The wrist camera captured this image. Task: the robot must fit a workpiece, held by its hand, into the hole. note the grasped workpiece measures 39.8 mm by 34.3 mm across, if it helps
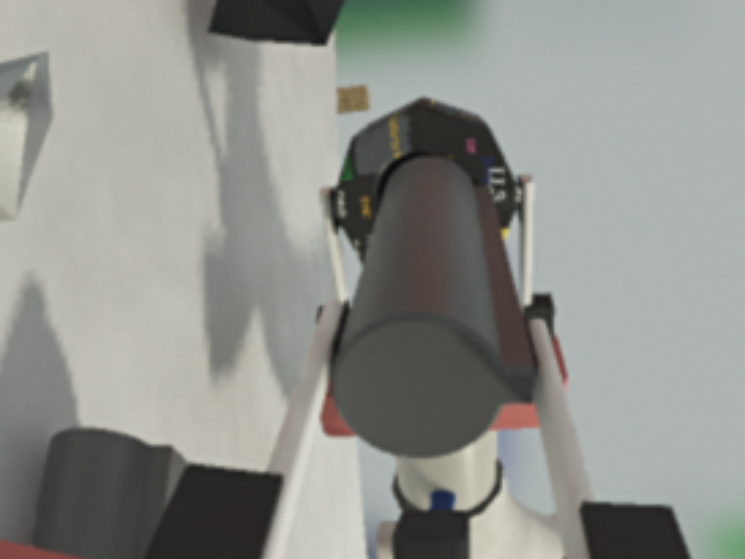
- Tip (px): (429, 199)
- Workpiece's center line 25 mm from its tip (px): (428, 219)
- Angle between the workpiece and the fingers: 0°
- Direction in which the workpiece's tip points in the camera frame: [0.02, -0.52, 0.85]

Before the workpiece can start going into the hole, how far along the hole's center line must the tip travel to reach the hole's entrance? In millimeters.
Can't tell exactly when looking along the axis: roughly 8 to 36 mm. A look from the side would help.
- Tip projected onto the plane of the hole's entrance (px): (430, 190)

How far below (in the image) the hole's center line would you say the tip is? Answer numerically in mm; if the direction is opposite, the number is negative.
-1.5

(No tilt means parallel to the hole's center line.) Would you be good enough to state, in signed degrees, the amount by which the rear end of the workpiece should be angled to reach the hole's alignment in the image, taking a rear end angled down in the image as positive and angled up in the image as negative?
-5°

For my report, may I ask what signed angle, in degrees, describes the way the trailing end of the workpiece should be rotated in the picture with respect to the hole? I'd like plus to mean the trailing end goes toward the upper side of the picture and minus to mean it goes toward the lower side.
+5°

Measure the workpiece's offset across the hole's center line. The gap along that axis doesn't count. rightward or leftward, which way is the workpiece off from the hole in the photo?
rightward

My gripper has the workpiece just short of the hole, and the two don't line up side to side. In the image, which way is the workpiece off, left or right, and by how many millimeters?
Right, 4.8 mm

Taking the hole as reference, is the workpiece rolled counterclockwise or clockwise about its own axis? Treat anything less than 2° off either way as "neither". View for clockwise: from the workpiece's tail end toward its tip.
neither
